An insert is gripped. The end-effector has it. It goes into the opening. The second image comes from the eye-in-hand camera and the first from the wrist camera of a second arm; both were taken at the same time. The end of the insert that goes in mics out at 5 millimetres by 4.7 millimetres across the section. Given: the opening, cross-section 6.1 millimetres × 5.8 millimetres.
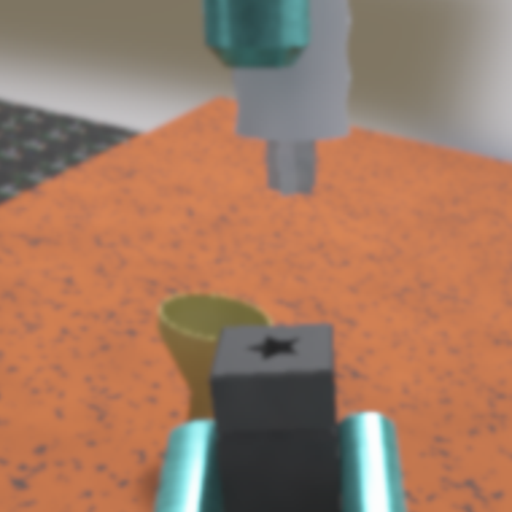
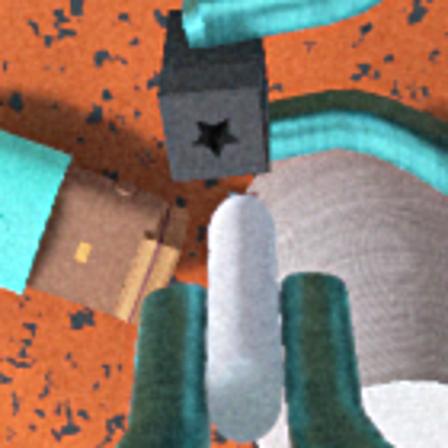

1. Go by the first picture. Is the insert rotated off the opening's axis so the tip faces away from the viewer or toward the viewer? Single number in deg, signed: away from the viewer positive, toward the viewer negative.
1
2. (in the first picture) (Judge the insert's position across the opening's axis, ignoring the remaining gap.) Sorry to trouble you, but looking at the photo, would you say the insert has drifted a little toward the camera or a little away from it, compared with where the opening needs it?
toward
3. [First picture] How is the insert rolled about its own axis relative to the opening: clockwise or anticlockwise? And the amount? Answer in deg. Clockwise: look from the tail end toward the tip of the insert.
7 deg clockwise
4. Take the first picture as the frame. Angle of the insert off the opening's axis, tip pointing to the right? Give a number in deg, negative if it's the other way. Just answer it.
-2
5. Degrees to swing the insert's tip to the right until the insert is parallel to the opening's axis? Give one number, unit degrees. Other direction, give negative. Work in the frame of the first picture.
2
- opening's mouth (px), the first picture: (274, 347)
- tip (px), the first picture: (293, 190)
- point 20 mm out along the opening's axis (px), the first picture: (260, 167)
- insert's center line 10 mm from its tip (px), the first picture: (290, 86)
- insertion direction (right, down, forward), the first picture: [0.05, 0.92, 0.39]
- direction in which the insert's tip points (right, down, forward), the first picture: [0.01, 0.91, 0.41]
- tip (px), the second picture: (242, 206)
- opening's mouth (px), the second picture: (215, 137)
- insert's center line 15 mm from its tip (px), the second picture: (243, 297)
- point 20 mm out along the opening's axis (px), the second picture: (210, 241)
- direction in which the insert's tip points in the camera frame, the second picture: [-0.04, -0.54, 0.84]
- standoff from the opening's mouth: 19 mm
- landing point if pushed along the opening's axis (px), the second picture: (243, 112)
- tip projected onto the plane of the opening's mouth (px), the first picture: (304, 361)
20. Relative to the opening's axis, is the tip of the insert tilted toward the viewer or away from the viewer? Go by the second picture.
away
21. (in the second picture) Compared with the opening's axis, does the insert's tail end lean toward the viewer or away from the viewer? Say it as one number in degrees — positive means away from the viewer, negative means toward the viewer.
-2
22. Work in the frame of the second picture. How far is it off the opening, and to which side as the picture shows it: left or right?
3 mm to the right
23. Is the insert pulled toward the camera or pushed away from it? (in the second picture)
pulled
